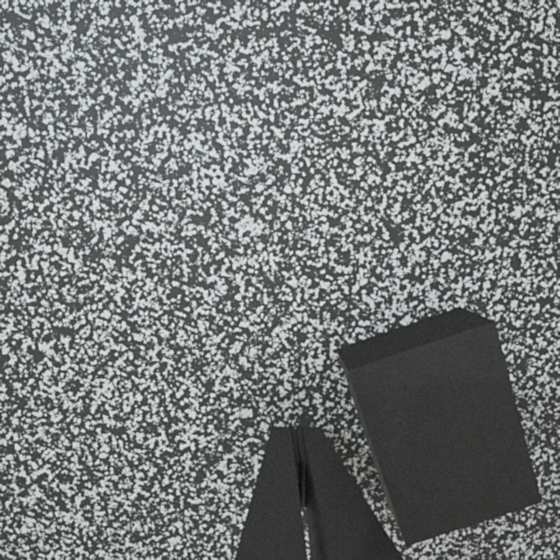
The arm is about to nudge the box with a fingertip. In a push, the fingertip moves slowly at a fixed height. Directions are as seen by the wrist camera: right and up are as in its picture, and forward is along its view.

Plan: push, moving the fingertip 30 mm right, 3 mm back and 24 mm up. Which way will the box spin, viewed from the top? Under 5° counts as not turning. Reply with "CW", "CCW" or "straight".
CW

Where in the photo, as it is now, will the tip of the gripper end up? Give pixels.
(377, 382)

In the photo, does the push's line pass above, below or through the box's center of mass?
Above it
